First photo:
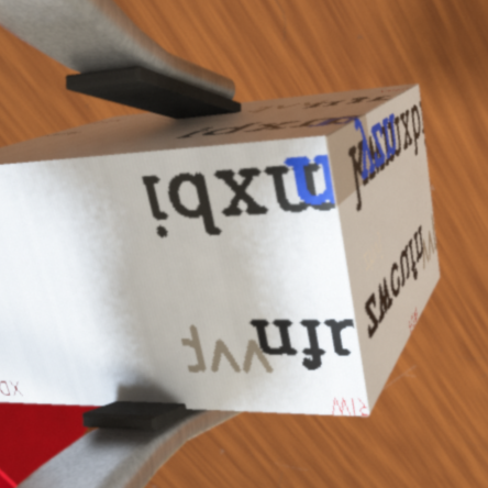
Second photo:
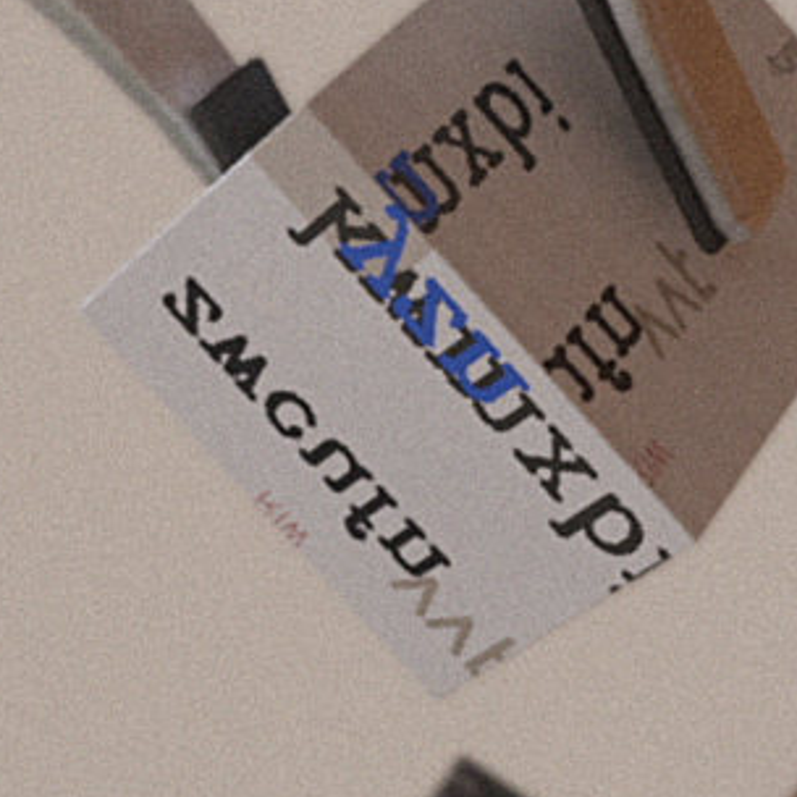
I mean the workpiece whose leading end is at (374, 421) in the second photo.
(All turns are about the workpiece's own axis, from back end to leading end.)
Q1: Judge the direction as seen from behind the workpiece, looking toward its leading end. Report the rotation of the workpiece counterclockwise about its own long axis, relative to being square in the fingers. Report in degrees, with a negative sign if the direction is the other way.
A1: -18
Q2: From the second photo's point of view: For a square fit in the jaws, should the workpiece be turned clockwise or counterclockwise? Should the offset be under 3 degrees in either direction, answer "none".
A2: clockwise
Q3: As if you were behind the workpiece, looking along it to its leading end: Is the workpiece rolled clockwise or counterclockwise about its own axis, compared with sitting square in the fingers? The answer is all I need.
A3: clockwise
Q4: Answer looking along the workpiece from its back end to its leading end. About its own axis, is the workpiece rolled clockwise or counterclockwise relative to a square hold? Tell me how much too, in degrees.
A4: clockwise, 18 degrees
